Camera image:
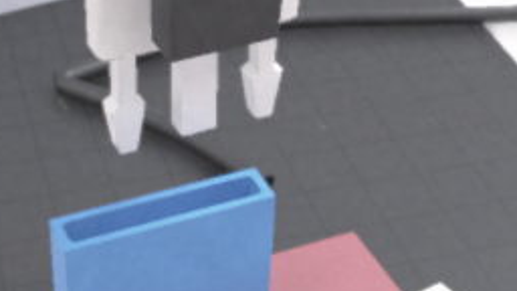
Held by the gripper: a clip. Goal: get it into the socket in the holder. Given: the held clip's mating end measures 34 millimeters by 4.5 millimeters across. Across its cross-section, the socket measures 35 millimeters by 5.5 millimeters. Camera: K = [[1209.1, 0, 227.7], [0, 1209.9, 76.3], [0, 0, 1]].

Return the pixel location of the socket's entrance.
[164, 207]

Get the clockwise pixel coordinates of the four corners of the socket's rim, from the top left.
[60, 223], [250, 174], [263, 192], [70, 243]

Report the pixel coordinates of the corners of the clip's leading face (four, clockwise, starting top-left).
[111, 140], [261, 101], [272, 114], [120, 154]

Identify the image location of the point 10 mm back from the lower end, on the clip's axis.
[194, 81]

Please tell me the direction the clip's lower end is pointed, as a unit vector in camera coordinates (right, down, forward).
[-0.03, 0.83, 0.55]

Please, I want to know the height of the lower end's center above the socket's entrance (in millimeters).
2.0 mm

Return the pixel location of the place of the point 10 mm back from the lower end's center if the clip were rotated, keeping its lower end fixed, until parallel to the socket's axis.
[194, 81]

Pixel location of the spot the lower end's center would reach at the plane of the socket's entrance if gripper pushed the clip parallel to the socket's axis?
[193, 135]

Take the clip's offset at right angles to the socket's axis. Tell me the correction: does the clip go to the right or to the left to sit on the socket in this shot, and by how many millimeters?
To the left, 5.2 millimeters

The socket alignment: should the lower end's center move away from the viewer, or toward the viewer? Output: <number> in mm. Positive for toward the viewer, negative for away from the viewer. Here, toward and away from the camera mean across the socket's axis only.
20.8

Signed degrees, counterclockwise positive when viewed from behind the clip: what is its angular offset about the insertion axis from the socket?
+2

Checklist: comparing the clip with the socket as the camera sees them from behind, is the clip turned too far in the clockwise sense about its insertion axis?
No

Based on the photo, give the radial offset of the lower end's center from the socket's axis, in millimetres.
21.4 mm
